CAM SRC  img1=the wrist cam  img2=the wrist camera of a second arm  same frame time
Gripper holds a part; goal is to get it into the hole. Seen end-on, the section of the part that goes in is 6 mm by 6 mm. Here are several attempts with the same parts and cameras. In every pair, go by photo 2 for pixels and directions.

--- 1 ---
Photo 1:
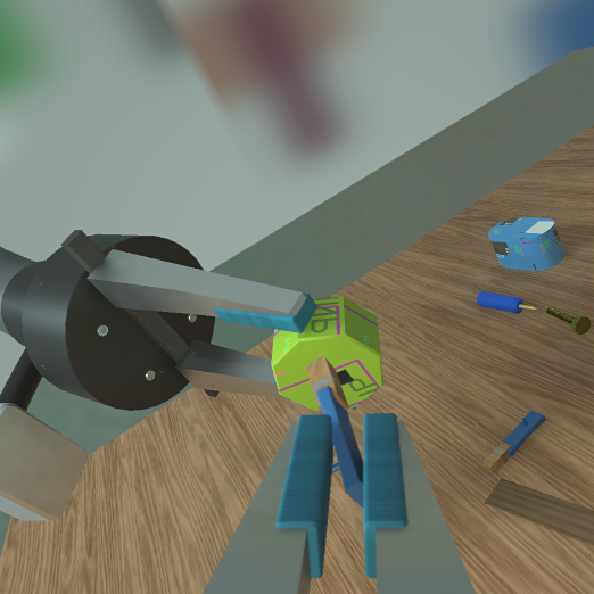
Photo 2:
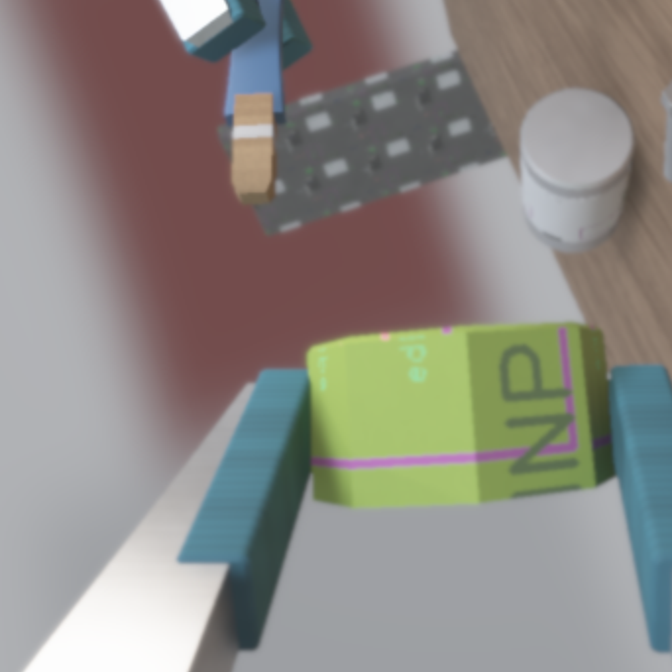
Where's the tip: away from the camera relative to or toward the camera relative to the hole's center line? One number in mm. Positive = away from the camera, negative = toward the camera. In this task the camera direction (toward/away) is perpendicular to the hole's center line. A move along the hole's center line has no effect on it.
11.0

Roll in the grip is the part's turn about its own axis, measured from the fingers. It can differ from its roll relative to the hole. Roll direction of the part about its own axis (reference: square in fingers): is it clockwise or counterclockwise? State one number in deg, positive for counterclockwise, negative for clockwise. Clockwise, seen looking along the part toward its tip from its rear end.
26.3

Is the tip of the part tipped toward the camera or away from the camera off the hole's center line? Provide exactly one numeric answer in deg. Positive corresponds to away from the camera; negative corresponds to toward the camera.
-13.7

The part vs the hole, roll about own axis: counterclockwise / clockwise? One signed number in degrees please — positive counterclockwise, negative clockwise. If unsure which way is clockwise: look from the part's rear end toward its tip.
0.0

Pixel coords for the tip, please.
[254, 198]

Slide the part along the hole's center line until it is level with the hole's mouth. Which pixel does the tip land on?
[258, 356]

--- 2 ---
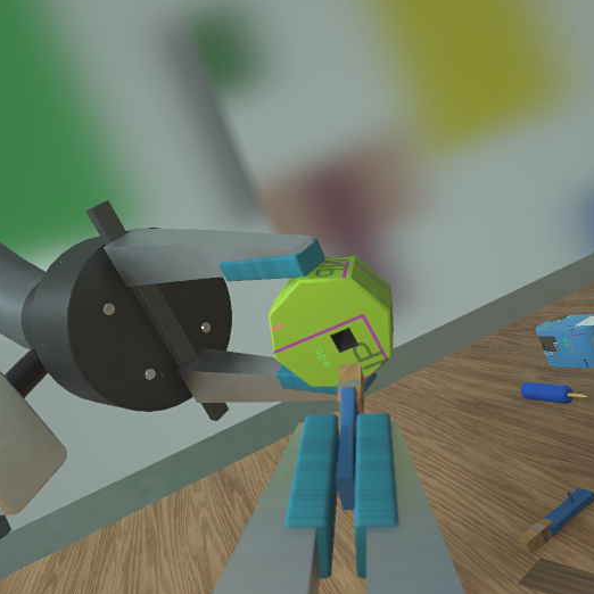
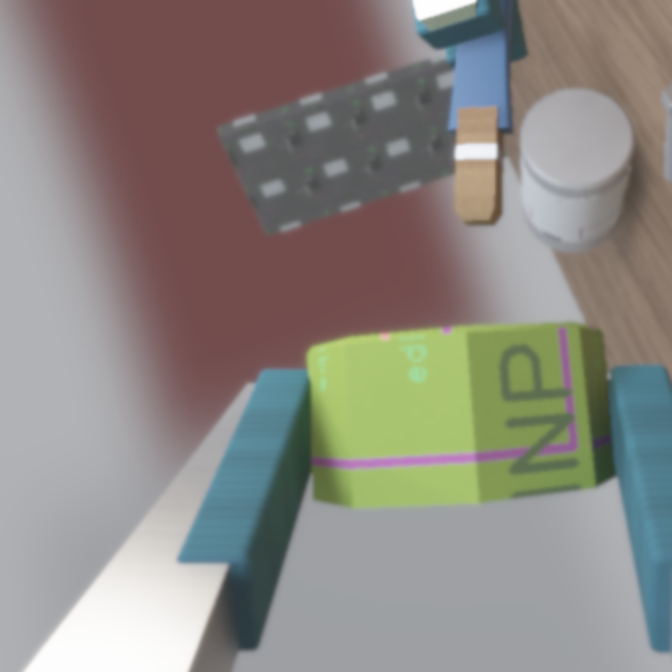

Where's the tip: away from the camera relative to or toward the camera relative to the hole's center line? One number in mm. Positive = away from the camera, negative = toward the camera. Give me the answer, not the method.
3.4

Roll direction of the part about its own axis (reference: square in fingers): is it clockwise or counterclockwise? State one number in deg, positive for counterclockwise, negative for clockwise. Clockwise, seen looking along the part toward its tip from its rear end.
7.5

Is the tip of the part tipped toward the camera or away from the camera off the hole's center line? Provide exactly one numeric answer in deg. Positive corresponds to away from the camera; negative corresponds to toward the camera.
-1.3

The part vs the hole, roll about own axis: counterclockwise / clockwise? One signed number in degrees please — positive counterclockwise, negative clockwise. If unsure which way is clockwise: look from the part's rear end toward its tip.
-17.0

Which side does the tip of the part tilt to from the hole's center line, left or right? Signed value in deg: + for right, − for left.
-6.3

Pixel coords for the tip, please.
[478, 223]

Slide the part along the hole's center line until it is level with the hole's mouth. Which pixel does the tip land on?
[487, 336]

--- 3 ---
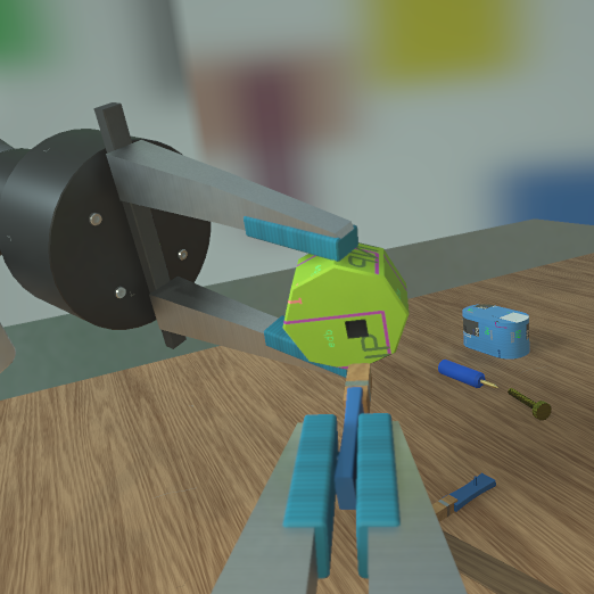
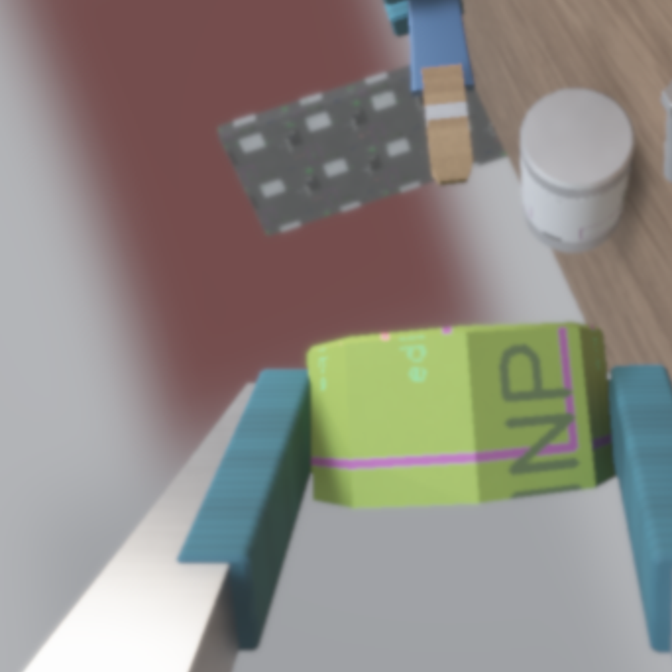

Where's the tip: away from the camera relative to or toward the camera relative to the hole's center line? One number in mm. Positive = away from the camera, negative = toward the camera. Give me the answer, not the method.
2.0

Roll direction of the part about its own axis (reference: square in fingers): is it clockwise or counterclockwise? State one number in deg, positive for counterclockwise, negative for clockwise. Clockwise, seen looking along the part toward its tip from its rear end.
4.7

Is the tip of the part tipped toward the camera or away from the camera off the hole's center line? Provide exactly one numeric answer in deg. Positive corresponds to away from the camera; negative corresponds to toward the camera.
2.8

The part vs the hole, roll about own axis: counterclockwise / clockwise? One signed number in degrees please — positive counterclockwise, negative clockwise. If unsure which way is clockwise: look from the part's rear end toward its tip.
-1.6

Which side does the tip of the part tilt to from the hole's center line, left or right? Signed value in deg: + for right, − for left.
1.9

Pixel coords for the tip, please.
[453, 182]

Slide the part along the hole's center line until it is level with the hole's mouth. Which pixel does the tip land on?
[465, 338]
